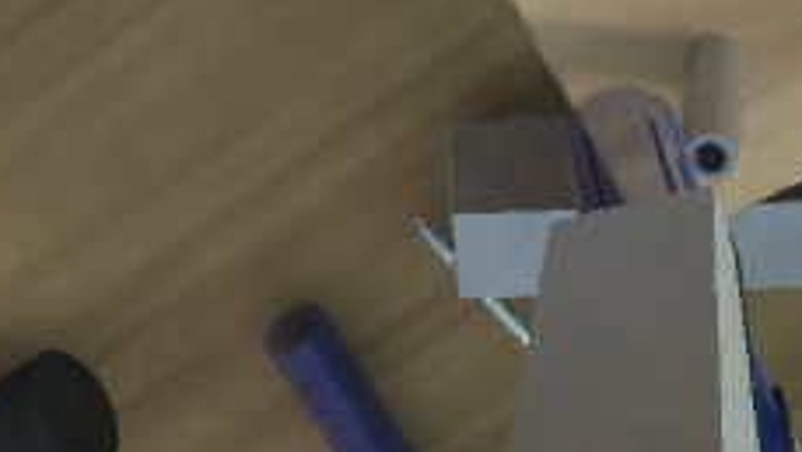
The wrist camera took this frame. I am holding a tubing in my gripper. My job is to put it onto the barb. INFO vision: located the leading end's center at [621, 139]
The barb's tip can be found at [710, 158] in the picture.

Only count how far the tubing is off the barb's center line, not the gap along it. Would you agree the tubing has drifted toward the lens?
Yes

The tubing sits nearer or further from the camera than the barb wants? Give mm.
Nearer, 0.9 mm.

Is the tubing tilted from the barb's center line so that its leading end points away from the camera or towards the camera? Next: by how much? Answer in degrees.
away, 1°

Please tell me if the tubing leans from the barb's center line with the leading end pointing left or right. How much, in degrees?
left, 10°

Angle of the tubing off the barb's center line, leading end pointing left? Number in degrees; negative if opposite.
+10

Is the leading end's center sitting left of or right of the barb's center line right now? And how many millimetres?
left, 5.6 mm

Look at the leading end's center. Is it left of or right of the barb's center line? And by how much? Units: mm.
left, 5.6 mm

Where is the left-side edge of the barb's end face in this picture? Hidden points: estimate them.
[684, 154]

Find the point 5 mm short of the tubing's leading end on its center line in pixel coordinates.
[631, 174]

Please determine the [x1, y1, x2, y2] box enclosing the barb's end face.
[684, 133, 736, 182]

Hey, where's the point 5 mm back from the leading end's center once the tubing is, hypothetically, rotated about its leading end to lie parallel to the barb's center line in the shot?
[616, 174]

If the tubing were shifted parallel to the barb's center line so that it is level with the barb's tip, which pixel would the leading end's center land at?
[622, 133]
